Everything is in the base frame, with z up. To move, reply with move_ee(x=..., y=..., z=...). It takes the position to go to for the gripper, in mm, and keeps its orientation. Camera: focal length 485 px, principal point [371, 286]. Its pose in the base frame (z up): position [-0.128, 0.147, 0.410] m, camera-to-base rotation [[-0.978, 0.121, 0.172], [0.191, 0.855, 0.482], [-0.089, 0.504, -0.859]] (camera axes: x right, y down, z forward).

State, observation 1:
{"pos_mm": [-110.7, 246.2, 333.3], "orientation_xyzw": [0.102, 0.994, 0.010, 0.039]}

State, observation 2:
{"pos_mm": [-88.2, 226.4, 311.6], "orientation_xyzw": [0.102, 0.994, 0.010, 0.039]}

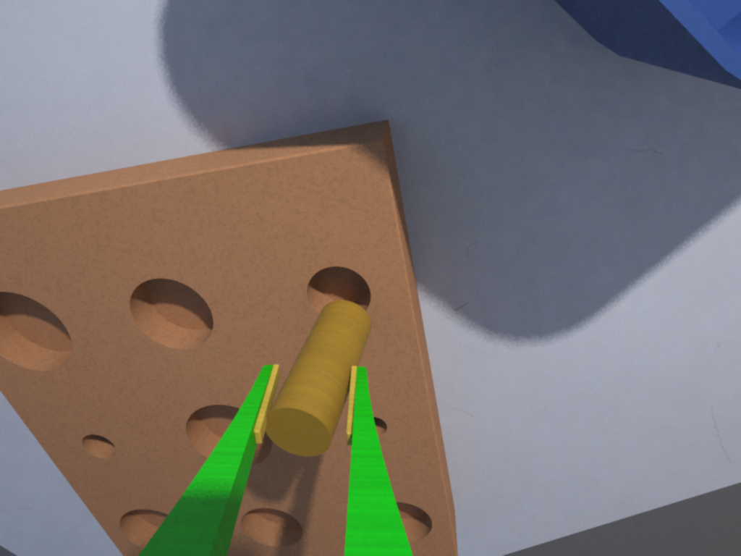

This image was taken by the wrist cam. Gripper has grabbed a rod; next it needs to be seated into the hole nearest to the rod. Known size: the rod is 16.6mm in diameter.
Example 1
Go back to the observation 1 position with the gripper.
move_ee(x=-110.7, y=246.2, z=333.3)
